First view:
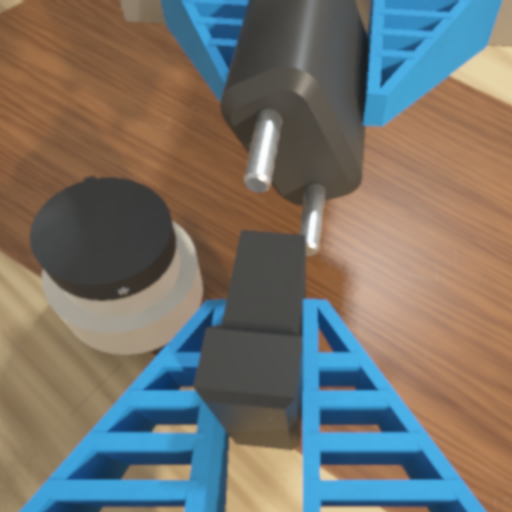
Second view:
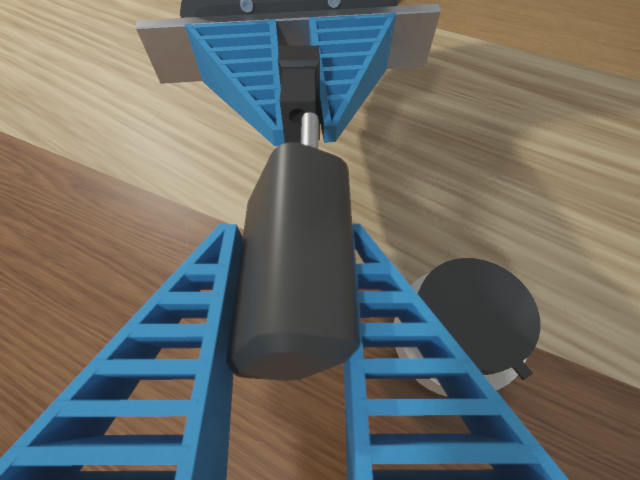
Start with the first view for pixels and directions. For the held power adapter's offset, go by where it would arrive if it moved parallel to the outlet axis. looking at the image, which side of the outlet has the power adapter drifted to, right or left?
left
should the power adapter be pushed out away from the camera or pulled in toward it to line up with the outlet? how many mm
pushed out away from the camera, 6.7 mm
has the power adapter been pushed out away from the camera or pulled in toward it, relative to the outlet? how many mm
pulled in toward the camera, 6.7 mm
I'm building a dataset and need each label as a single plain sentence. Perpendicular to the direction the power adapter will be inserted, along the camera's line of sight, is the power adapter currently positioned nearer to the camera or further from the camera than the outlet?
It is positioned nearer to the camera.
